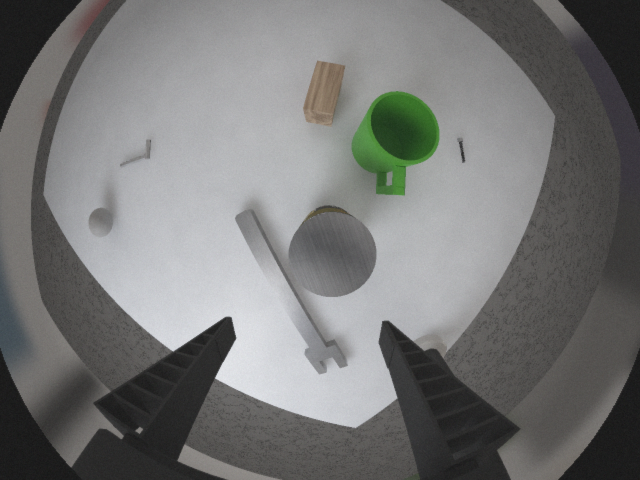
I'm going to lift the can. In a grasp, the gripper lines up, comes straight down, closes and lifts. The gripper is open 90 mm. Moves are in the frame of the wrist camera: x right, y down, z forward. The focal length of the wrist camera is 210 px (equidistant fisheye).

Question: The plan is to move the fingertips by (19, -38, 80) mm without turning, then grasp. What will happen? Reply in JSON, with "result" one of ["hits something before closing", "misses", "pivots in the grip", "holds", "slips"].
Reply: {"result": "holds"}
